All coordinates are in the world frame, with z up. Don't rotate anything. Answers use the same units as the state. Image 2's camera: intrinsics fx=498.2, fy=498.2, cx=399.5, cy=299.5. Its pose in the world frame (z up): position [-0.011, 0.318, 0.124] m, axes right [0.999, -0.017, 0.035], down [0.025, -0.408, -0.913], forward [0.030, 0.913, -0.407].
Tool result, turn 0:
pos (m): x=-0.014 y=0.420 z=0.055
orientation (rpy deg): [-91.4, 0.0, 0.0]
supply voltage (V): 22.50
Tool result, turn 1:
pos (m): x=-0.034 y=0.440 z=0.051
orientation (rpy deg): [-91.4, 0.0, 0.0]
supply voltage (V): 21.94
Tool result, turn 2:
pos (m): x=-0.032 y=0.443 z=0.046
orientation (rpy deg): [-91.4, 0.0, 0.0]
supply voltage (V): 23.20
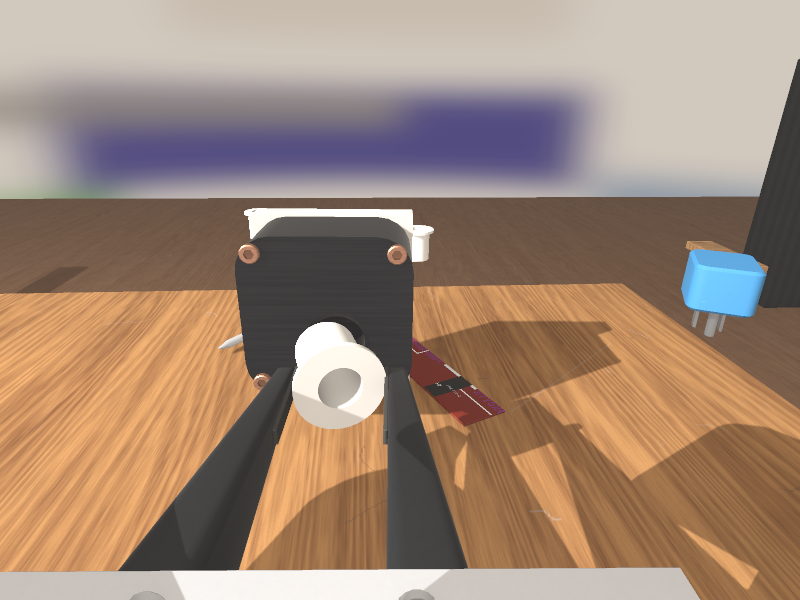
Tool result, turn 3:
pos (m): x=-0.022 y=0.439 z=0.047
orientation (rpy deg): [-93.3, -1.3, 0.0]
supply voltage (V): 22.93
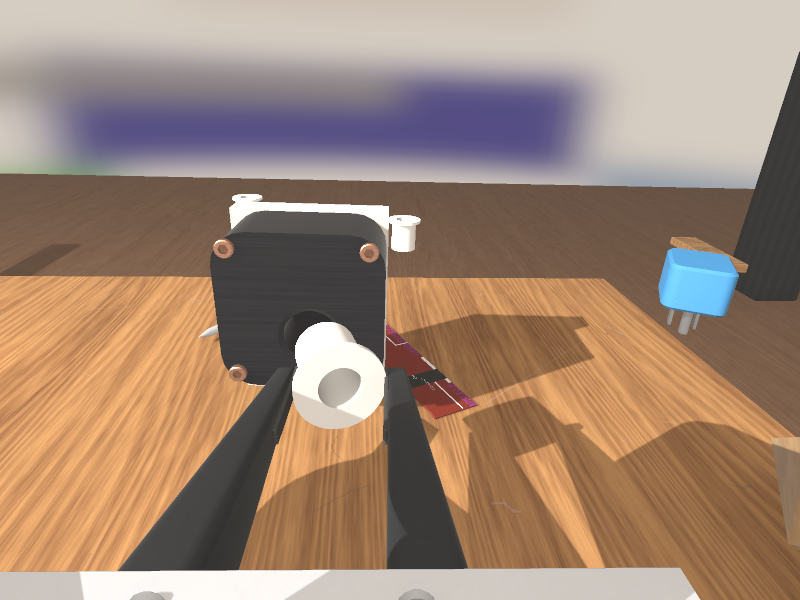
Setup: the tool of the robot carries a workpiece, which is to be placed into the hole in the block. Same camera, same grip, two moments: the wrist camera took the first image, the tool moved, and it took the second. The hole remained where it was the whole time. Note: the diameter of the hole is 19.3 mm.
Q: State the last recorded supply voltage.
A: 22.93 V
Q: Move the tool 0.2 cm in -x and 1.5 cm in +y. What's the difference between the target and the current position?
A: x=-0.002 y=0.015 z=0.000
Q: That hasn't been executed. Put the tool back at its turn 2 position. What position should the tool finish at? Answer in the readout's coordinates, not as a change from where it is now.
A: x=-0.032 y=0.443 z=0.046
